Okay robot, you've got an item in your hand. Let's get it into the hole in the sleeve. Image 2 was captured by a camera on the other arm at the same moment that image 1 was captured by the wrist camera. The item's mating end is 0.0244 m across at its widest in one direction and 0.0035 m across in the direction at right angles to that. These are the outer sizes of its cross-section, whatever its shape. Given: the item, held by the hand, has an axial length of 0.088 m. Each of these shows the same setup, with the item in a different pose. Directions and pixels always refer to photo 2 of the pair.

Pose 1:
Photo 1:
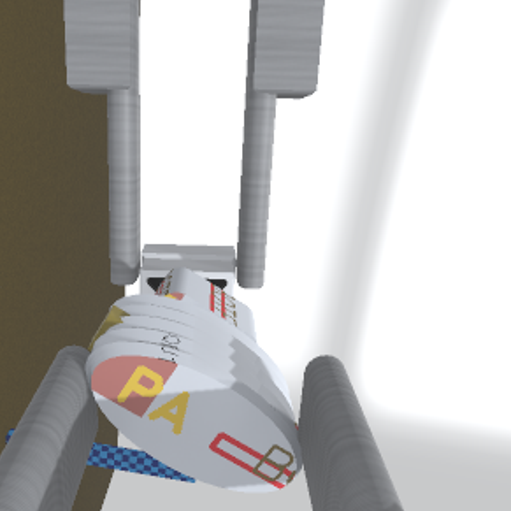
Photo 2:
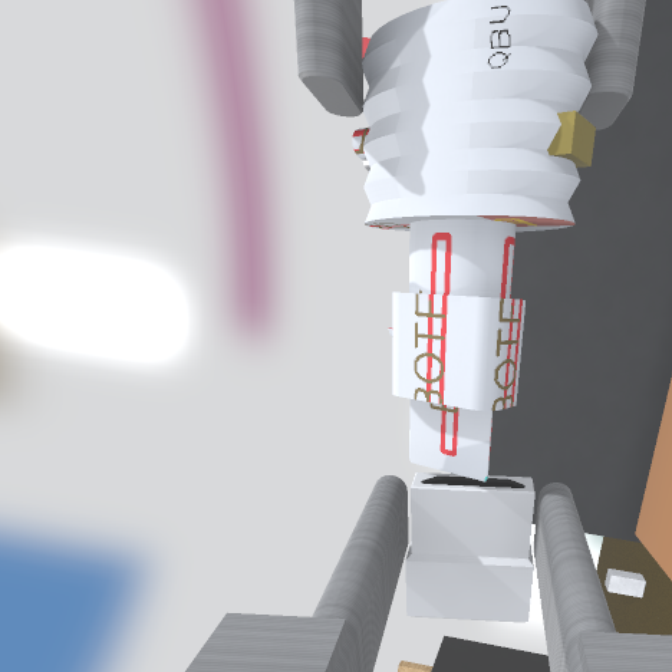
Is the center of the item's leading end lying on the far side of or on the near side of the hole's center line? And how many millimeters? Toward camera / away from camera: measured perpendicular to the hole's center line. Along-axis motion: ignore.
far side, 0.6 mm
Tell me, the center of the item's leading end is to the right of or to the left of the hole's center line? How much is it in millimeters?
left, 6.1 mm
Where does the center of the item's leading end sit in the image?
(450, 470)
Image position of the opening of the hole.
(473, 481)

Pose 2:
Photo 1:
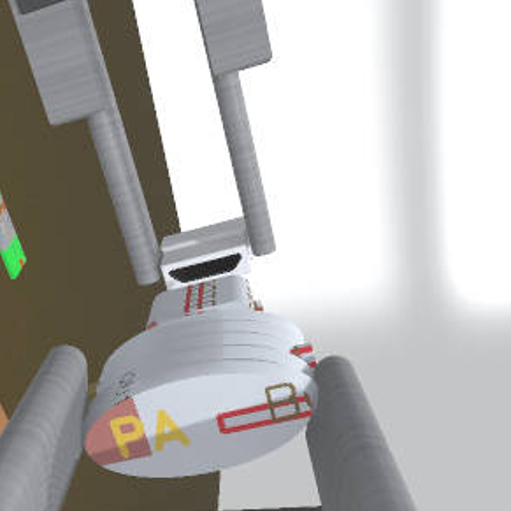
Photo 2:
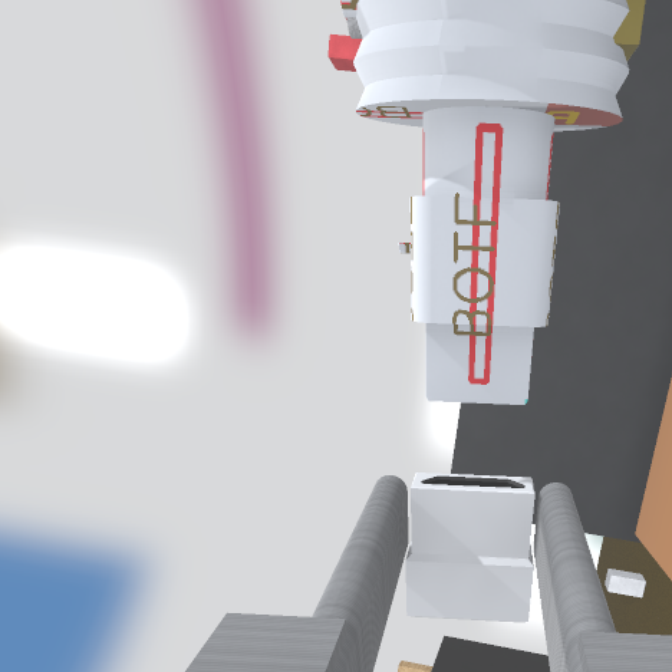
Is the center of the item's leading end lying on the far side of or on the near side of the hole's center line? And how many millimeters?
far side, 0.4 mm
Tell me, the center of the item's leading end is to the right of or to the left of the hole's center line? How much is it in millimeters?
0.0 mm
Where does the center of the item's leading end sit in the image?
(476, 401)
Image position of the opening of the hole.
(473, 481)

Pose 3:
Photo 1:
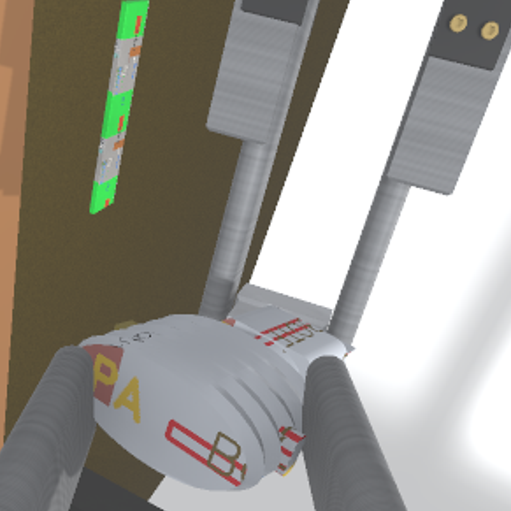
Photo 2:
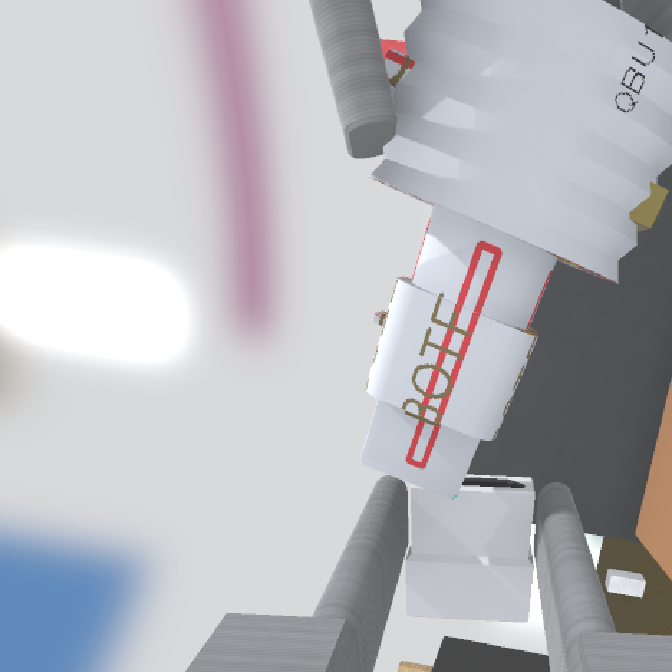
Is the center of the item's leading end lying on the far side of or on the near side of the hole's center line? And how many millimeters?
near side, 8.6 mm
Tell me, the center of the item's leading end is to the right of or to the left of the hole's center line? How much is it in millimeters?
left, 16.1 mm
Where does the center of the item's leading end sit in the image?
(408, 479)
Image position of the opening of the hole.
(473, 481)

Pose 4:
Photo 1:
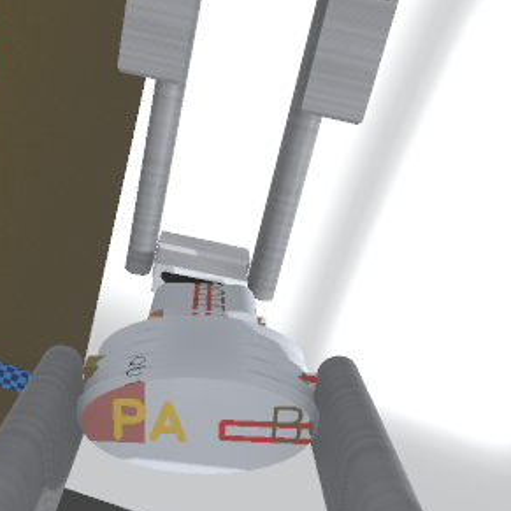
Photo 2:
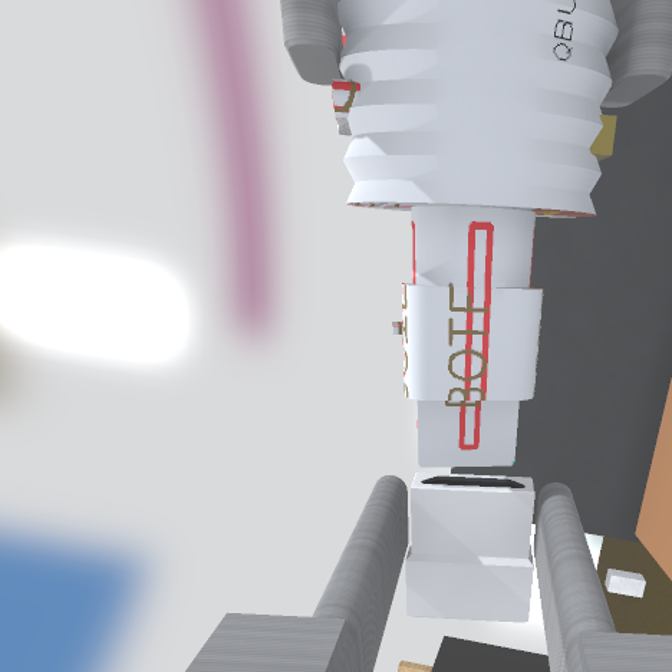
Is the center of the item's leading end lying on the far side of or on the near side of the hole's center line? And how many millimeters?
near side, 0.9 mm
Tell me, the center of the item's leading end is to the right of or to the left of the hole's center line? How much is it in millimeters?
left, 2.1 mm
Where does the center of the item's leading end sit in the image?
(465, 464)
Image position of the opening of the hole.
(473, 481)

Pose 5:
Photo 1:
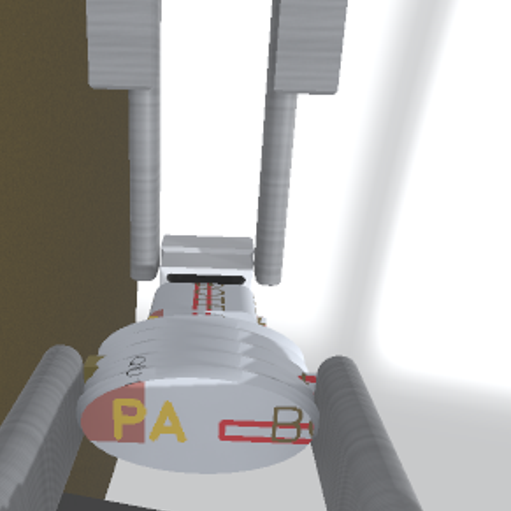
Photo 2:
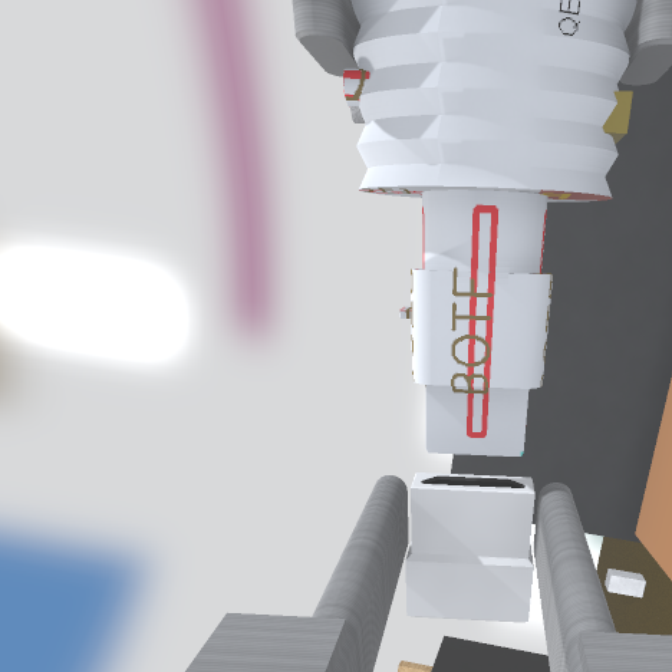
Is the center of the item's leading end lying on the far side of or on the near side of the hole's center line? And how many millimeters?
0.0 mm
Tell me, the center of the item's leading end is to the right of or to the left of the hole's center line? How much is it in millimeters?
0.0 mm
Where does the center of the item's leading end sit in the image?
(474, 452)
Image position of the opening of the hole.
(473, 481)
